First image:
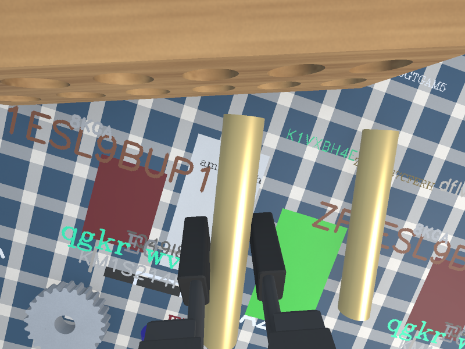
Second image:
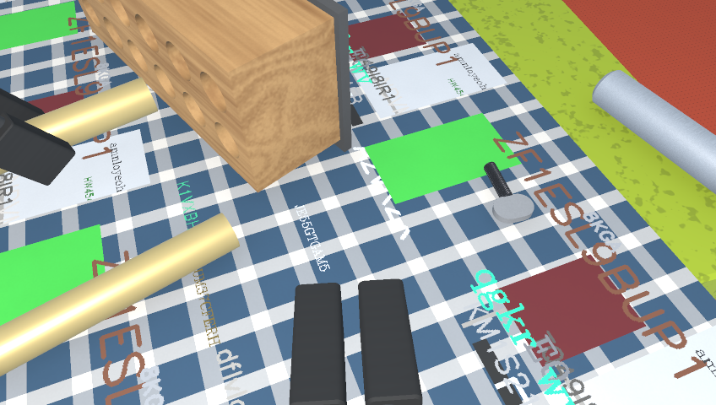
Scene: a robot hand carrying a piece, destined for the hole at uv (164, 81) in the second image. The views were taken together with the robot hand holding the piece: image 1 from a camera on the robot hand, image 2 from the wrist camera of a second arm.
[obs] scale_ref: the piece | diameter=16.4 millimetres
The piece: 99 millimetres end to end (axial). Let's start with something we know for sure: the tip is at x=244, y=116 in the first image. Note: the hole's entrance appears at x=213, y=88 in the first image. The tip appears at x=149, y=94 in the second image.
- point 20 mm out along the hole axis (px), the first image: x=216, y=137
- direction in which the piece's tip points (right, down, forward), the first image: [0.11, -0.98, -0.16]
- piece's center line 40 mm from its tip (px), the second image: x=60, y=129
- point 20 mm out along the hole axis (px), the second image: x=126, y=100
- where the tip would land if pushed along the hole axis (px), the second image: x=173, y=82
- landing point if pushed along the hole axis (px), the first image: x=242, y=84
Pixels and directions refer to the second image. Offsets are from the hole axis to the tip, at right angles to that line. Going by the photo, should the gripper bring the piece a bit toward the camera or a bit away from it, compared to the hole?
A bit away from the camera, 13.1 mm.
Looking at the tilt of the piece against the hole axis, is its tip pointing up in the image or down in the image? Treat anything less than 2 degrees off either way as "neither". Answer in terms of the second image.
down
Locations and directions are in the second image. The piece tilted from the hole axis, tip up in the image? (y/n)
no
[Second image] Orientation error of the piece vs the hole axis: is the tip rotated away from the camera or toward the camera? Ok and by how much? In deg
toward, 8 degrees
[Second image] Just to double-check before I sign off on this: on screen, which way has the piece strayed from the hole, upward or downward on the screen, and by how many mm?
Downward, 2.0 mm
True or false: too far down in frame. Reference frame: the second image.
True
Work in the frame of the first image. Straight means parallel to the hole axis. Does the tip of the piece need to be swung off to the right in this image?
No.
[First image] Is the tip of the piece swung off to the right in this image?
Yes.
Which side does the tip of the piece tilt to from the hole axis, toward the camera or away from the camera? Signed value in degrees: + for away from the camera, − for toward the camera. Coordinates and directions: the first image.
0
